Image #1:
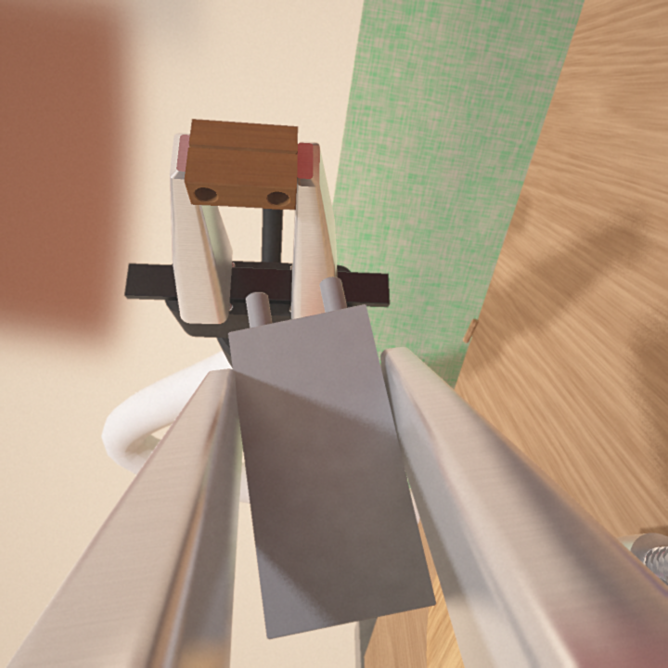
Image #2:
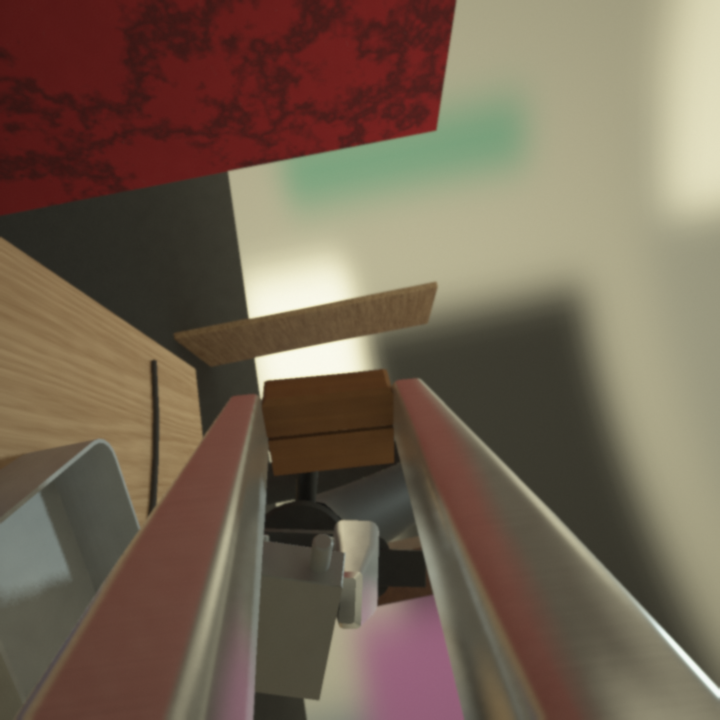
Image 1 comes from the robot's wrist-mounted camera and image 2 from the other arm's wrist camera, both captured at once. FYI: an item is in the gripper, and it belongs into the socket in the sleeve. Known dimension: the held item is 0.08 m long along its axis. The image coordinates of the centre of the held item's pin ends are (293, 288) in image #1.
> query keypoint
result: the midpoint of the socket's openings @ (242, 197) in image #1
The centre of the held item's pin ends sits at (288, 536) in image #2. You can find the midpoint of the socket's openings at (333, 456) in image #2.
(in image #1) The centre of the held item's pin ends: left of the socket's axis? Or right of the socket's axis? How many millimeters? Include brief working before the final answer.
Tip at (293, 288), socket at (242, 197)
Gap along the axis ≈ 27.6 mm
Pushed straight in, it lands at (295, 204)
Its miss has a component of 53.0 px right
Scale that way ≈ 3.45 px/mm
Offset = 53.0 / 3.45 = 15.4 mm
Answer: right, 15.4 mm
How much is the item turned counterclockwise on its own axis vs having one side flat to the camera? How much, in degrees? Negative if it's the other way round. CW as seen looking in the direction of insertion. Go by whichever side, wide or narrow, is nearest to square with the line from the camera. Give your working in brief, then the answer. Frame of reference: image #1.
Across its tip, its midline runs from (246, 298) to (340, 278)
Square to the camera, that would run from (245, 296) to (340, 280)
So it's rolled about 4° counterclockwise
Answer: +4
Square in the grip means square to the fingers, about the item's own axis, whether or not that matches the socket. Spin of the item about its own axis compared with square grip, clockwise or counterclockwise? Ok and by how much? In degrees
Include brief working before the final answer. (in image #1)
Across its tip, its midline runs from (246, 298) to (340, 278)
Square in the fingers, that would run from (245, 296) to (340, 280)
So it's rolled about 5° counterclockwise
Answer: counterclockwise, 5 degrees
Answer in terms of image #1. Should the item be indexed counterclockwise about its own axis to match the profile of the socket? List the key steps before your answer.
Across its tip, its midline runs from (246, 298) to (340, 278)
Matched to the socket, that would run from (245, 294) to (340, 282)
So it's rolled about 10° counterclockwise
Answer: no
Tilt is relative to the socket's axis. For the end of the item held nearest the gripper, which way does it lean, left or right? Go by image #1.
right
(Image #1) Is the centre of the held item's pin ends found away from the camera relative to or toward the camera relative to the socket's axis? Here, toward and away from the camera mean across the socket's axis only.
away
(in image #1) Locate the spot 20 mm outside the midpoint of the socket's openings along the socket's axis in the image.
(238, 258)
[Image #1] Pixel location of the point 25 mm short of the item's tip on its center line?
(309, 374)
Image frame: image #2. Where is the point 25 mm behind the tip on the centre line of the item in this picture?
(283, 587)
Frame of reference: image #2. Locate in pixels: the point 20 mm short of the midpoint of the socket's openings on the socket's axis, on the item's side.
(338, 506)
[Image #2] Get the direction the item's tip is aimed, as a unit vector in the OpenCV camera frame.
[0.14, -0.84, -0.52]
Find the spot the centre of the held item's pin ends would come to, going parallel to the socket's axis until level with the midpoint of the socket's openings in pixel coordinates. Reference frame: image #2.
(275, 468)
